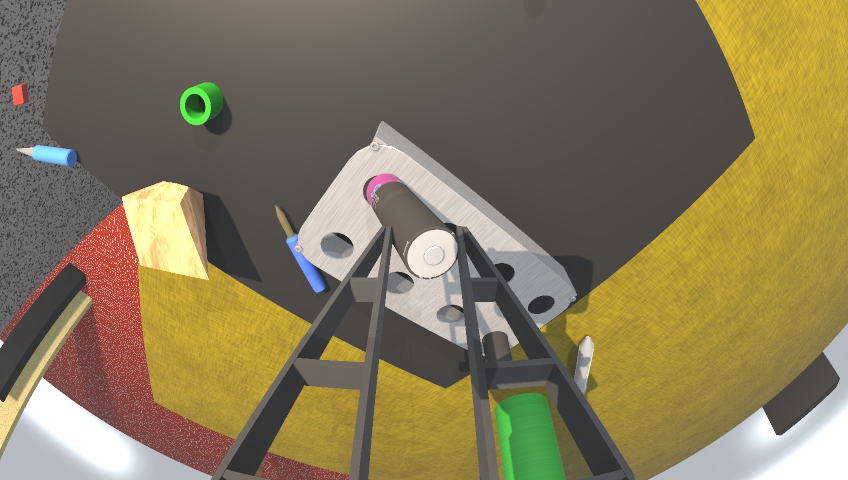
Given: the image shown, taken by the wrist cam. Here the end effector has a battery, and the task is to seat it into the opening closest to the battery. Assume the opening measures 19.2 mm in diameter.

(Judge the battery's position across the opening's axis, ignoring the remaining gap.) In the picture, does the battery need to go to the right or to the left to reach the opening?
It needs to go to the left.
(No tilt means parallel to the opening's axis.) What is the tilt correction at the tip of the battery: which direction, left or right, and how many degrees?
Right, 16°
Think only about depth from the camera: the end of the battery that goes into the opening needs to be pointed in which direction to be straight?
Toward the camera
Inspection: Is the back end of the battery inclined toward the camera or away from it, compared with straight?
The back end is inclined 12° toward the camera.
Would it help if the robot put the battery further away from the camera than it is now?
Yes
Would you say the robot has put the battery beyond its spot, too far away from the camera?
No
